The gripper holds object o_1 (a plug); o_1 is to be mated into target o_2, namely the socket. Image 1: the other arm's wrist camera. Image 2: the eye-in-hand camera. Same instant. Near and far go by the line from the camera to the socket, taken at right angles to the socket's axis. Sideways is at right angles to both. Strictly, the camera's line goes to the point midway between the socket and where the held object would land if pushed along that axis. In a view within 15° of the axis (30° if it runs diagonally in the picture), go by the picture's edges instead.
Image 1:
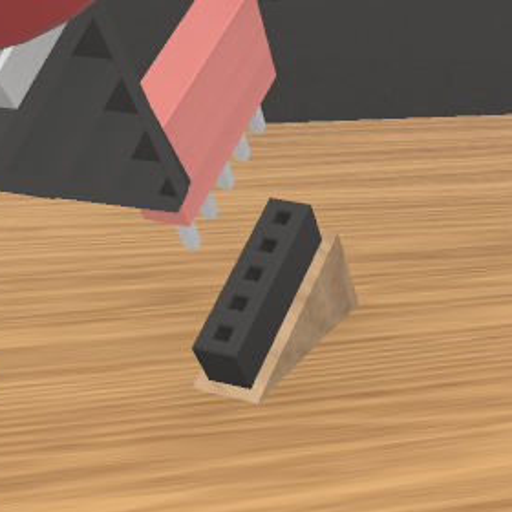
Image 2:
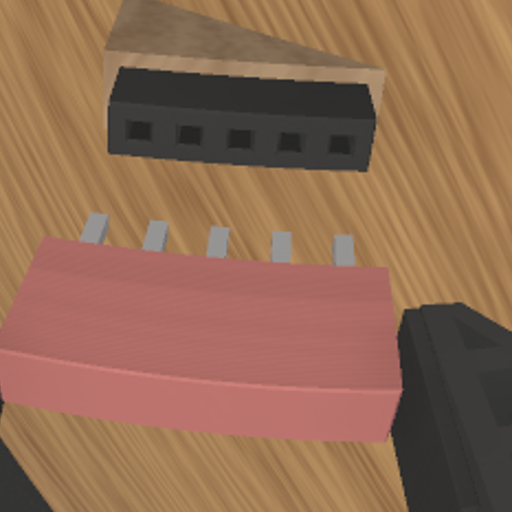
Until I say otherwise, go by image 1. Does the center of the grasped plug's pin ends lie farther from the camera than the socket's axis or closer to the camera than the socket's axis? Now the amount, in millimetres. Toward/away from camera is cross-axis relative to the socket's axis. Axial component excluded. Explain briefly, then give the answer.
Image 1: leading end at [227, 184], socket at [252, 272]
Image 2: leading end at [219, 233], socket at [240, 140]
Let g be the gap along the axis, d the offset away from image 1's camera, and s the offset to the right in image 1
s ≈ 1.9 mm
In image 1 it looks 17.3 mm out along the axis: 0.68 g + 0.74 d = 17.3
In image 2 it looks -2.2 mm across the axis (right is positive): -0.8 d - 0.61 s = -2.2
Solving: g = 24.0 mm, d = 1.3 mm
Answer: Farther, 1.3 mm
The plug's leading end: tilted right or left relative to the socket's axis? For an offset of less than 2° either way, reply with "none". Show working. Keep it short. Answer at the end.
Leading end at [227, 184]
20 mm back along its center line: [198, 101]
If it were straight, that would be at [194, 105]
The difference has a component of 4.9 px right
At about 5.65 px/mm, that's 4.9 / 5.65 = 0.9 mm
Its rear end leans asin(0.9 / 20) = 3° that way, so its leading end points left
Answer: Left
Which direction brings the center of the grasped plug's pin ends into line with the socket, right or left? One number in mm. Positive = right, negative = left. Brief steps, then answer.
Leading end at [227, 184], socket at [252, 272]
Gap along the axis ≈ 24.1 mm
Pushed straight in, it lands at [259, 265]
Its miss has a component of 8.9 px right
Scale that way ≈ 4.72 px/mm
Offset = 8.9 / 4.72 = 1.9 mm
Answer: -1.9
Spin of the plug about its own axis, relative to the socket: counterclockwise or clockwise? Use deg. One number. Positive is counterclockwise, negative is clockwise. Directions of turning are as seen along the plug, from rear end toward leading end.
1
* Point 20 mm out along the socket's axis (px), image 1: [225, 207]
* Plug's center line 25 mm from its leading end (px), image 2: [197, 374]
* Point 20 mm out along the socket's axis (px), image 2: [237, 219]
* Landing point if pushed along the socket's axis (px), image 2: [226, 136]
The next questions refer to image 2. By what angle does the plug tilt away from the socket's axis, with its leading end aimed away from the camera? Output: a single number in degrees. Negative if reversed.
1
